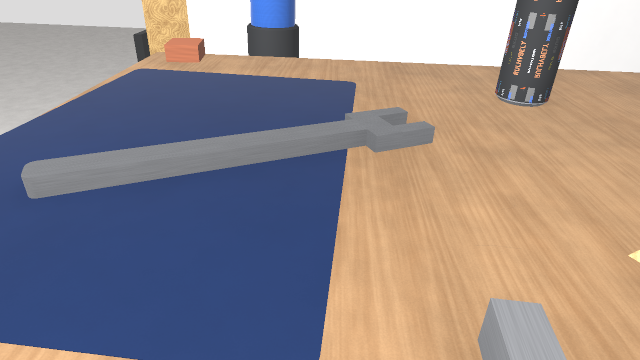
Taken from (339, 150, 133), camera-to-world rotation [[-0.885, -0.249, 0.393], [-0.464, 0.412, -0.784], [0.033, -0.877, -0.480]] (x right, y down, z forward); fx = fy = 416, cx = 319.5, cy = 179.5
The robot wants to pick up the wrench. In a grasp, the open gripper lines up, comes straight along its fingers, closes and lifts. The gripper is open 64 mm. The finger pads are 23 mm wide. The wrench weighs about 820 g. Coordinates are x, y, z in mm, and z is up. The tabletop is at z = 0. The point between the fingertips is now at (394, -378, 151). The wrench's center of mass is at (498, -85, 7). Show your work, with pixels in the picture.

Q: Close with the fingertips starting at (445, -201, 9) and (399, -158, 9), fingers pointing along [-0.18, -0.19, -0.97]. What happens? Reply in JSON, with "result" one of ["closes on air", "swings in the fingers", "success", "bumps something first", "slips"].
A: Open fingertips: (391, 110) and (429, 137)
Their height above the table: 9 mm
Way in: clear.
The fingers overlap it by 8 mm from their tips.
Width at the pads: 52 mm
Once gripped, the pads press on it head-on.
Weight: about 820 g
Center of mass: (271, 144)
That's more twist than the pads can resist.
Answer: {"result": "swings in the fingers"}
